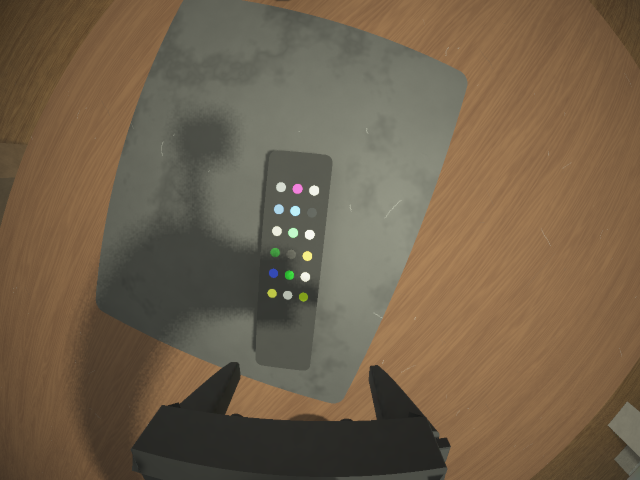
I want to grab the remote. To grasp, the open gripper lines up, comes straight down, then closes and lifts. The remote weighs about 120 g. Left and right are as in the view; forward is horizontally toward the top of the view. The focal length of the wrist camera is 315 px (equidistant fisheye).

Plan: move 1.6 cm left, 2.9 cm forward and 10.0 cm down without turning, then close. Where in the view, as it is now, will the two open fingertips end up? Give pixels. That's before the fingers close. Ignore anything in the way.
[249, 266] and [332, 267]

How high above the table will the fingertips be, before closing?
1.0 cm

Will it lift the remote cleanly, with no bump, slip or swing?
Yes.
